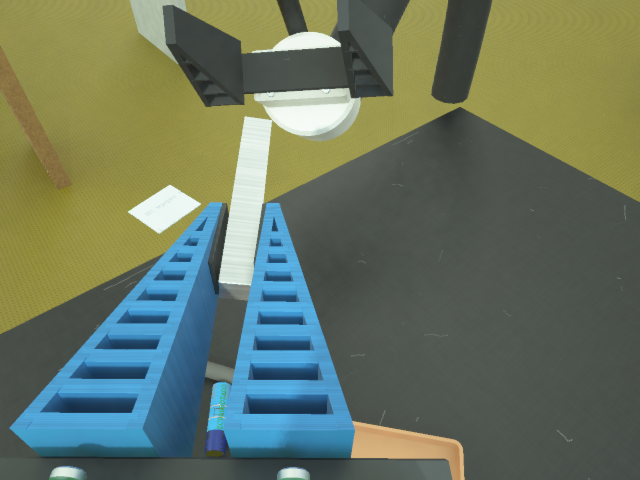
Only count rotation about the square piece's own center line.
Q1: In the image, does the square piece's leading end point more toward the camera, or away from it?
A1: away
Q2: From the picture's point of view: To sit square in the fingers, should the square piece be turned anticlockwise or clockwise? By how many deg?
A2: 9° anticlockwise
